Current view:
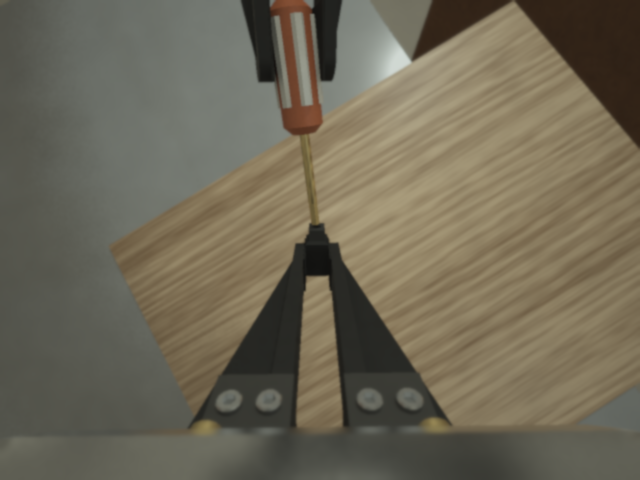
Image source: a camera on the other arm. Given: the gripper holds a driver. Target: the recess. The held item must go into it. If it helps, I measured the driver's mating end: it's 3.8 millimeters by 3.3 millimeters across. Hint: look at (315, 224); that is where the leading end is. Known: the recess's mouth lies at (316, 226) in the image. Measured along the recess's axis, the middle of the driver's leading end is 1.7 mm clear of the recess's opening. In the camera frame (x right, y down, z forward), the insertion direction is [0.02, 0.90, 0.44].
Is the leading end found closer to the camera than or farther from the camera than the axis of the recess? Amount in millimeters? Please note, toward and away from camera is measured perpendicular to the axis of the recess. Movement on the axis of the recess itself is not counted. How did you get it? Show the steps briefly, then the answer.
Leading end at (315, 224), recess at (316, 226)
Gap along the axis ≈ 1.7 mm
Pushed straight in, it lands at (315, 227)
Its miss has a component of 1.5 px closer to the camera
Scale that way ≈ 0.9 px/mm
Offset = 1.5 / 0.9 = 1.7 mm
Answer: 1.7 mm closer
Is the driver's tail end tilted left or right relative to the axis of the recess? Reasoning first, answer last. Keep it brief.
Leading end at (315, 224)
50 mm back along its center line: (300, 100)
If it were straight, that would be at (313, 99)
The difference has a component of 13.5 px left
At about 2.69 px/mm, that's 13.5 / 2.69 = 5.0 mm
Its tail end leans asin(5.0 / 50) = 6° that way, so its leading end points right
Answer: left
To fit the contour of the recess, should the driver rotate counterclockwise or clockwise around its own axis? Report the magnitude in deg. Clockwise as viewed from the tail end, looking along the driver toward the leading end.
Hard to tell from this view: somewhere between 43° clockwise and 10° counterclockwise. A closer look or another angle would help.
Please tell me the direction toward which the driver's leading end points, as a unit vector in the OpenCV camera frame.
[0.12, 0.90, 0.42]
